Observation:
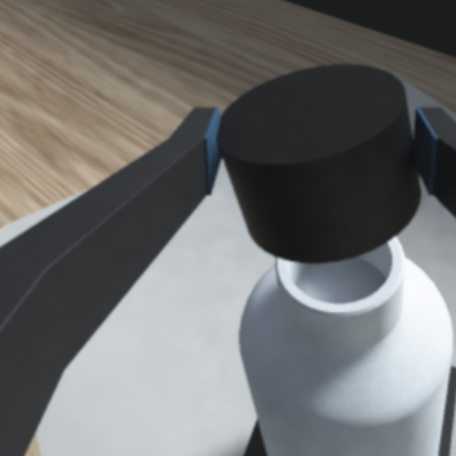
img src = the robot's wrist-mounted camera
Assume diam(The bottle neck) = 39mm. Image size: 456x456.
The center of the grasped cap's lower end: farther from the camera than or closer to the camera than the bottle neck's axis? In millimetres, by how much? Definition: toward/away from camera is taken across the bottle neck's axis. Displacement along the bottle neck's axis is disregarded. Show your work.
Leading end at (331, 200), bottle neck at (339, 258)
Gap along the axis ≈ 36.8 mm
Pushed straight on, it lands at (338, 292)
Its miss has a component of 33.7 px closer to the camera
Scale that way ≈ 2.81 px/mm
Offset = 33.7 / 2.81 = 12.0 mm
Answer: closer, 12.0 mm
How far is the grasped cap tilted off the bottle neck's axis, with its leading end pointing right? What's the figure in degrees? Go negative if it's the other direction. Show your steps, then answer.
Leading end at (331, 200)
20 mm back along its center line: (314, 132)
If it were straight, that would be at (327, 138)
The difference has a component of 12.6 px left
At about 4.41 px/mm, that's 12.6 / 4.41 = 2.9 mm
Its top leans asin(2.9 / 20) = 8° that way, so its leading end points right
Answer: 8
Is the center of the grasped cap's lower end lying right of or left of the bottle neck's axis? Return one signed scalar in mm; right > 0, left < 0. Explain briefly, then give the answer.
Leading end at (331, 200), bottle neck at (339, 258)
Gap along the axis ≈ 36.8 mm
Pushed straight on, it lands at (338, 292)
Its miss has a component of 3.0 px left
Scale that way ≈ 3.42 px/mm
Offset = 3.0 / 3.42 = 0.9 mm
Answer: -0.9
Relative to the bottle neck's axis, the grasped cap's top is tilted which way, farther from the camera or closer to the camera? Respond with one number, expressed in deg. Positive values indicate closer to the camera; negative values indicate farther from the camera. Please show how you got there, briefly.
If it were straight, the grasped cap would be seen about 44° from end-on
It's seen about 53° from end-on
Its top leans 53 - 44 = 9° farther from the camera, so its leading end points closer to the camera
Answer: -9
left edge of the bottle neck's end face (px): (277, 261)
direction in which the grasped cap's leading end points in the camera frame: [0.23, 0.85, 0.48]
